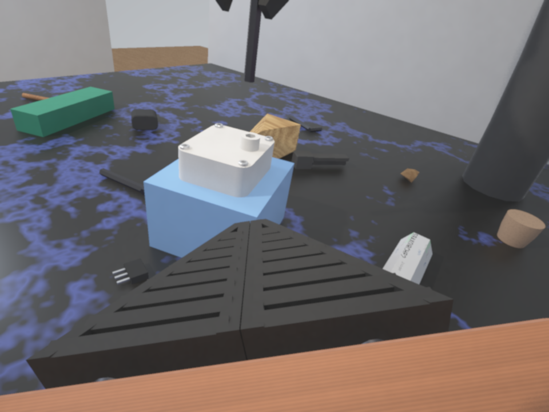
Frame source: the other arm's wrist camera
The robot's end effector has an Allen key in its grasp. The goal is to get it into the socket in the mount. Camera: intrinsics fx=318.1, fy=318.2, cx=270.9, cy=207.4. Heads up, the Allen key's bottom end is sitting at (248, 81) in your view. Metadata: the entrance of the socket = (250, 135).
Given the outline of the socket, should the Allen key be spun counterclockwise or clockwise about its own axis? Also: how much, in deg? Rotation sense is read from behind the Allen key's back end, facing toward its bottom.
Hard to tell from this view: probably between 10° clockwise and 30° counterclockwise. I'd look again from closer, or from another side.

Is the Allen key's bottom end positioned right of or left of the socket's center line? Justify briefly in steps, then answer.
Bottom at (248, 81), socket at (250, 135)
Gap along the axis ≈ 36.7 mm
Pushed straight in, it lands at (244, 132)
Its miss has a component of 6.8 px left
Scale that way ≈ 1.36 px/mm
Offset = 6.8 / 1.36 = 5.0 mm
Answer: left

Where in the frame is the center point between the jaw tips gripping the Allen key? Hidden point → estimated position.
(242, 8)

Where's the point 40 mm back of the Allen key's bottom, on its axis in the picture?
(255, 13)

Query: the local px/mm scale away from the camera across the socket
0.5

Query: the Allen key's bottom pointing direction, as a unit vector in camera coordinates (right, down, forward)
[-0.14, 0.82, 0.55]

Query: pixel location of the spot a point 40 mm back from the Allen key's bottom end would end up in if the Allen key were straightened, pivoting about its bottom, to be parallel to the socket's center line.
(255, 13)
